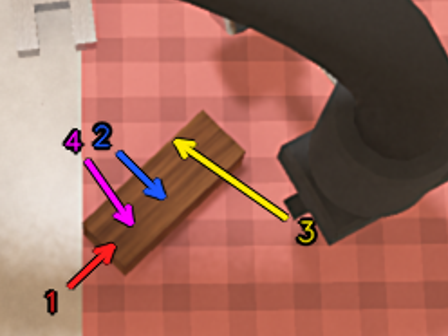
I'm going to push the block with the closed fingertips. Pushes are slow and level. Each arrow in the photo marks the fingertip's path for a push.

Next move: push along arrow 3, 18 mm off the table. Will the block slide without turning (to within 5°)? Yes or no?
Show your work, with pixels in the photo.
The push goes from (285, 217) to (177, 141).
In the photo, it goes mostly left.
The center of mass is at (163, 193).
The push's line passes above the center of mass.
Pushing left, above the center of mass, turns it counterclockwise.
Answer: No
